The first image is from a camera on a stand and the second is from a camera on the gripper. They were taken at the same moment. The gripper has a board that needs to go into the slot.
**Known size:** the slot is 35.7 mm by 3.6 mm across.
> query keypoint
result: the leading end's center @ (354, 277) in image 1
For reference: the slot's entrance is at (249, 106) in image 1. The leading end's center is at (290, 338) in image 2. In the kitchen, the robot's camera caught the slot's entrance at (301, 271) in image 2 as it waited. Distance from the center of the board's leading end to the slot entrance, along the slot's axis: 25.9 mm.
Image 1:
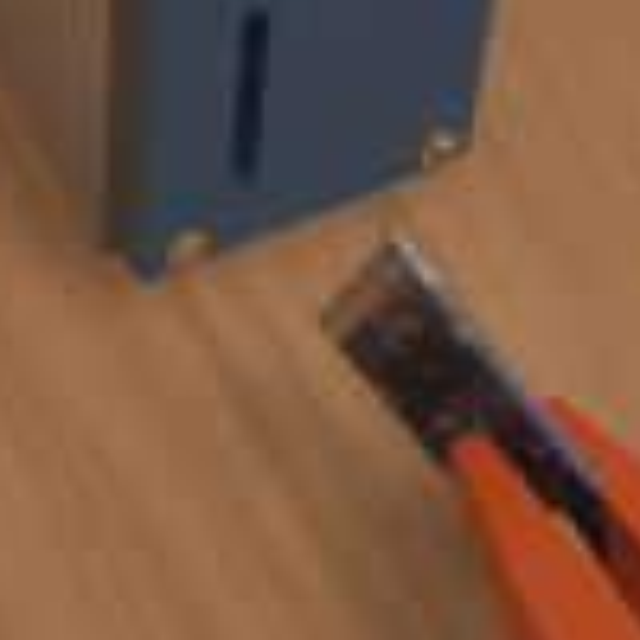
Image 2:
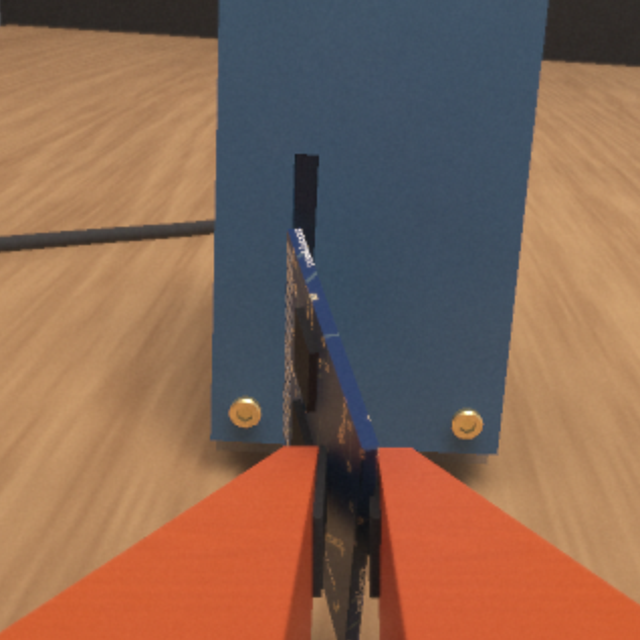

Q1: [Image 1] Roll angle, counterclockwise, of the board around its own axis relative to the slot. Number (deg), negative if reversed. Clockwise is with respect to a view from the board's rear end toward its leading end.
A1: 3

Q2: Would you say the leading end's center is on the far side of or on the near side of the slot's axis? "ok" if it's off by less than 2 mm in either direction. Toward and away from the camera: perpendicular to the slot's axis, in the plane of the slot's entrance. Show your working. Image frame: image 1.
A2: Image 1: leading end at (354, 277), slot at (249, 106)
Image 2: leading end at (290, 338), slot at (301, 271)
Let g be the gap along the axis, d the offset away from image 1's camera, and s the offset to the right in image 1
s ≈ -0.3 mm
In image 1 it looks 22.7 mm out along the axis: 0.86 g + 0.51 d = 22.7
In image 2 it looks 8.5 mm out along the axis: 0.3 g + 0.84 d - 0.45 s = 8.5
Solving: g = 26.0 mm, d = 0.7 mm
So: ok

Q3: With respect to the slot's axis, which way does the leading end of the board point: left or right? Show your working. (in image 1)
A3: Leading end at (354, 277)
20 mm back along its center line: (467, 414)
If it were straight, that would be at (440, 413)
The difference has a component of 22.8 px right
At about 8.98 px/mm, that's 22.8 / 8.98 = 2.5 mm
Its rear end leans asin(2.5 / 20) = 7° that way, so its leading end points left
So: left

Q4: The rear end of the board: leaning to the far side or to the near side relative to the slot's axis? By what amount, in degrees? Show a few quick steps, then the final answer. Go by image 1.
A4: If it were straight, the board would be seen about 62° from end-on
It's seen about 86° from end-on
Its rear end leans 86 - 62 = 24° to the far side, so its leading end points to the near side
So: far side, 24°

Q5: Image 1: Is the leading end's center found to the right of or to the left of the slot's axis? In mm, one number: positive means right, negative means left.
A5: -0.3
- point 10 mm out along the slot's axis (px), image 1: (289, 170)
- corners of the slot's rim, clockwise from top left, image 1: (243, 16), (271, 6), (254, 190), (228, 200)
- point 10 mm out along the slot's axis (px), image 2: (297, 292)
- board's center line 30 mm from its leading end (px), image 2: (347, 526)
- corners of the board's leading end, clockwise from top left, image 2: (286, 228), (300, 227), (294, 431), (282, 433)
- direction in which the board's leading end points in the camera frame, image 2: [-0.25, -0.59, 0.77]
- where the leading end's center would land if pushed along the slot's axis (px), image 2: (301, 277)
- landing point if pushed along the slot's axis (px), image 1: (249, 111)
